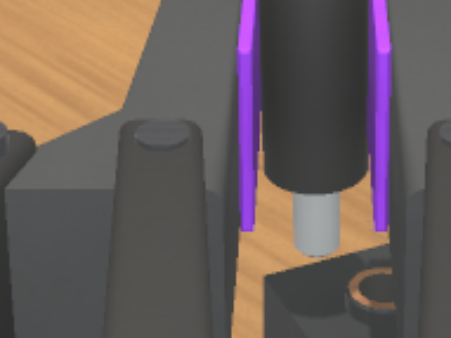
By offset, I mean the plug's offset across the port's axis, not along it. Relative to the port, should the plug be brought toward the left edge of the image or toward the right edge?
It should be brought toward the right edge.
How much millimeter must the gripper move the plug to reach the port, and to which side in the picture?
7.8 mm to the right
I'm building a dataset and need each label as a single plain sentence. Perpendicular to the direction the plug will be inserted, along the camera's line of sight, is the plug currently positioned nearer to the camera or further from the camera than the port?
It is positioned further from the camera.
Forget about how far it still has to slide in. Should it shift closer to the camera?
Yes
